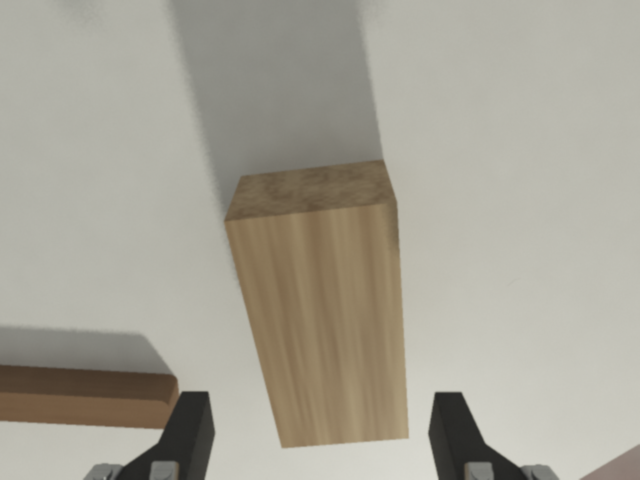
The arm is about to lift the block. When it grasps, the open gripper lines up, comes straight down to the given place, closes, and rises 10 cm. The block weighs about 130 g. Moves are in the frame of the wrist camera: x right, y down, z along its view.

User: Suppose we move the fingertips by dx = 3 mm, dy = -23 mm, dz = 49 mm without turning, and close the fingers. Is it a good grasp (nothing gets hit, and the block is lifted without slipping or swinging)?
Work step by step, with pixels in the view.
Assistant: Open fingertips: (246, 313) and (410, 314)
Their height above the table: 10 mm
Way in: clear.
The fingers overlap it by 26 mm from their tips.
Width at the pads: 55 mm
Once gripped, the pads press on it about 5° from head-on.
Weight: about 130 g
Center of mass: (329, 313), 6 mm horizontally from the middle of where it's gripped
The pads can hold that.
Answer: Yes.

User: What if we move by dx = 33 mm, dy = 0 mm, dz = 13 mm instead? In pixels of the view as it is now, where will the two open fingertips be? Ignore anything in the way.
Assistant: (318, 399) and (519, 400)

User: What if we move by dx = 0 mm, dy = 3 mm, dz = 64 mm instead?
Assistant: (244, 367) and (397, 367)

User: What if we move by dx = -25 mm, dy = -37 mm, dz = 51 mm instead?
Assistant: (179, 279) and (342, 280)
